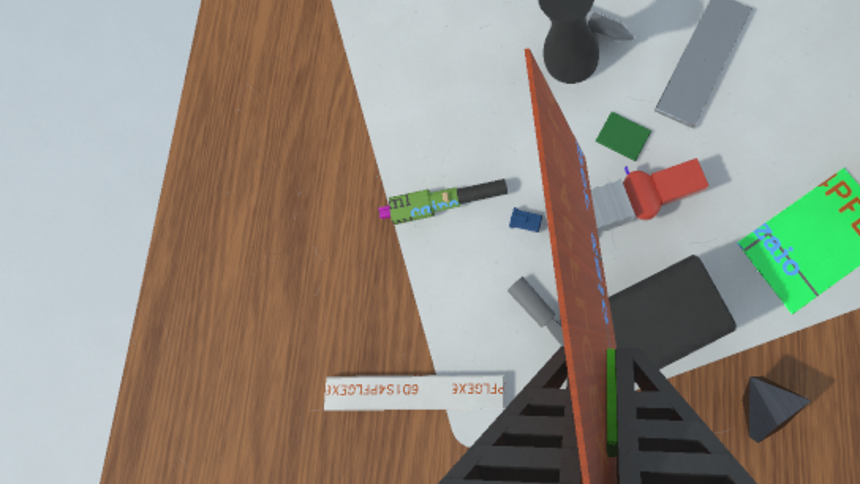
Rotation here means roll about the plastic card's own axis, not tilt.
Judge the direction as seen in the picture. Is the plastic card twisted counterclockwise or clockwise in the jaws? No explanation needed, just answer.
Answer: Counterclockwise

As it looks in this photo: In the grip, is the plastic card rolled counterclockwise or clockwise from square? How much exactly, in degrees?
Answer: Counterclockwise, 9°

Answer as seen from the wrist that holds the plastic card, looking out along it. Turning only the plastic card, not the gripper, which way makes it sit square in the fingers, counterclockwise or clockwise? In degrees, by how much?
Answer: Clockwise, 9°
